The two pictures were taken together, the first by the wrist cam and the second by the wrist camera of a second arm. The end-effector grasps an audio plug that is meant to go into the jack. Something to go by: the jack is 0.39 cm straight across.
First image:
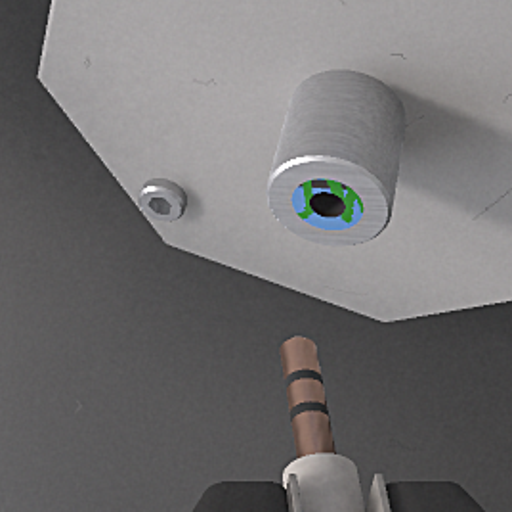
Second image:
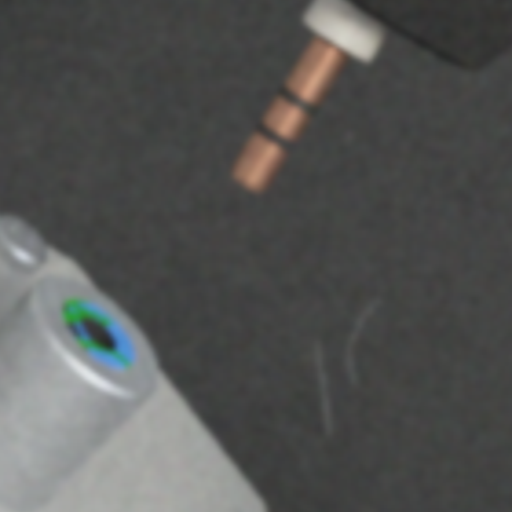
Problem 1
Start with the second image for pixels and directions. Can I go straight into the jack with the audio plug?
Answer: Not yet. Tilt the audio plug's tail end 11° right and 14° towards the camera, pivoting on its leading end. Then slide it straight in.
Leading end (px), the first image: [296, 344]
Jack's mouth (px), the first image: [327, 204]
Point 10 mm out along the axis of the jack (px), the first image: [312, 273]
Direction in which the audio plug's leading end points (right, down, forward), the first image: [0.00, -0.63, 0.78]
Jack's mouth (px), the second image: [98, 333]
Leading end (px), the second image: [246, 184]
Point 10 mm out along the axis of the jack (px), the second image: [173, 253]
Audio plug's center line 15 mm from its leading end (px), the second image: [342, 30]
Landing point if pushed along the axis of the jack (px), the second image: [103, 336]
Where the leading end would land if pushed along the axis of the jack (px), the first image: [326, 208]
